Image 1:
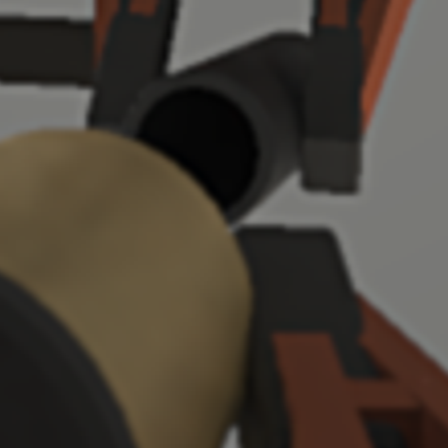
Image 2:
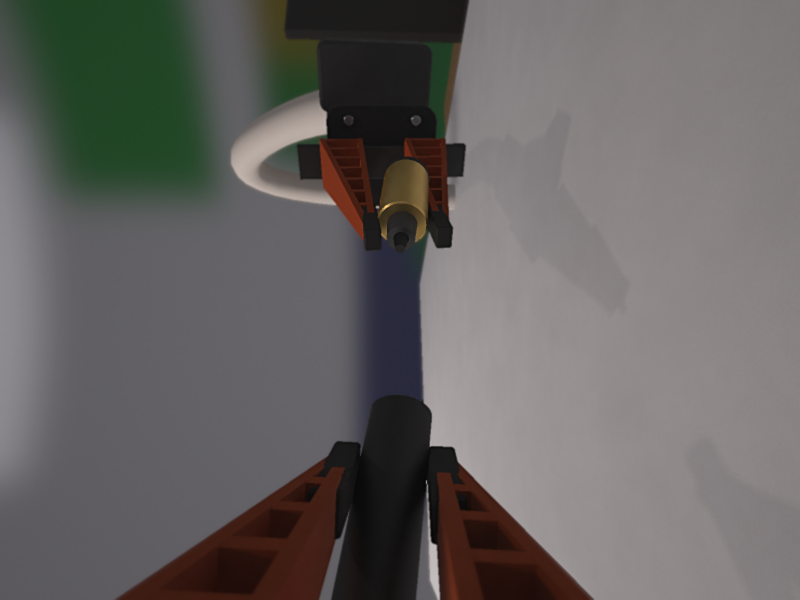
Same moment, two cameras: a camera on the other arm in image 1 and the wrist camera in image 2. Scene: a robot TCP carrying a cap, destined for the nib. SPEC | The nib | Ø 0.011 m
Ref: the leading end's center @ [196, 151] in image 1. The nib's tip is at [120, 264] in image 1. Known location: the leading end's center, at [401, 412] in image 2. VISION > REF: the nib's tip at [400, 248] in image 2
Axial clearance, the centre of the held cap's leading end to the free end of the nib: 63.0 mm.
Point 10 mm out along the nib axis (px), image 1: [148, 234]
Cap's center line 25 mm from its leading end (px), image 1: [245, 120]
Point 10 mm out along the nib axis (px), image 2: [398, 267]
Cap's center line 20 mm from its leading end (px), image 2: [389, 495]
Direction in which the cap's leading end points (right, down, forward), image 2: [0.11, -0.67, 0.73]
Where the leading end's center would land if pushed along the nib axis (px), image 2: [411, 253]
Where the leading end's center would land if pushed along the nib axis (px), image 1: [53, 286]
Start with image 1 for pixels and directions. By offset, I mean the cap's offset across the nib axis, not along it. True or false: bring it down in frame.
False
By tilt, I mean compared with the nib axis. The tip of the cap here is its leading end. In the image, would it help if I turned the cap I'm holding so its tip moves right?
Yes
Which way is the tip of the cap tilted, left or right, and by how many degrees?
Left, 4 degrees
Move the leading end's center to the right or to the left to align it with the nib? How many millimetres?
3.9 mm right
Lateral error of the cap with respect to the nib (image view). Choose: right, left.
Left
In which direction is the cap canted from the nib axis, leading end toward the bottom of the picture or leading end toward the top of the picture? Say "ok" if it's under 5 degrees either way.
ok
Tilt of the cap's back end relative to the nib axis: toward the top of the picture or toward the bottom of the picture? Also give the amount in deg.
0 degrees
